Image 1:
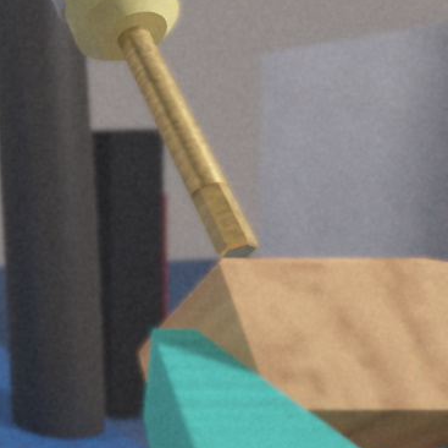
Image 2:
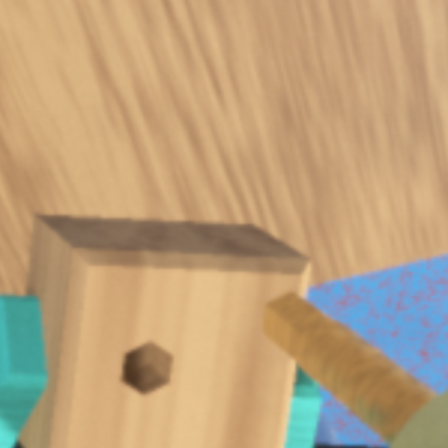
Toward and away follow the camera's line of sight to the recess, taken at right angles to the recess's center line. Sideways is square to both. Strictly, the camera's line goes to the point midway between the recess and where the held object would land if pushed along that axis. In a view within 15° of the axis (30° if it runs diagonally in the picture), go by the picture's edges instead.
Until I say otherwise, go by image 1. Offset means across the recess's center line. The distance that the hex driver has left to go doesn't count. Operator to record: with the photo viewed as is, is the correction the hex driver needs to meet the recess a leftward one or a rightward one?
Leftward

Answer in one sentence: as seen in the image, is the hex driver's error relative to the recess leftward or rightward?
Its error is rightward.

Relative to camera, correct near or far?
Near

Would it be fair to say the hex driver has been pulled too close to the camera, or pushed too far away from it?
pushed

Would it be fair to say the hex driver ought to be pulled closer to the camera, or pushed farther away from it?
pulled

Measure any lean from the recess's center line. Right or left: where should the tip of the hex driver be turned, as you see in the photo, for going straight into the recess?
left

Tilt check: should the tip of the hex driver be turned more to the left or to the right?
left
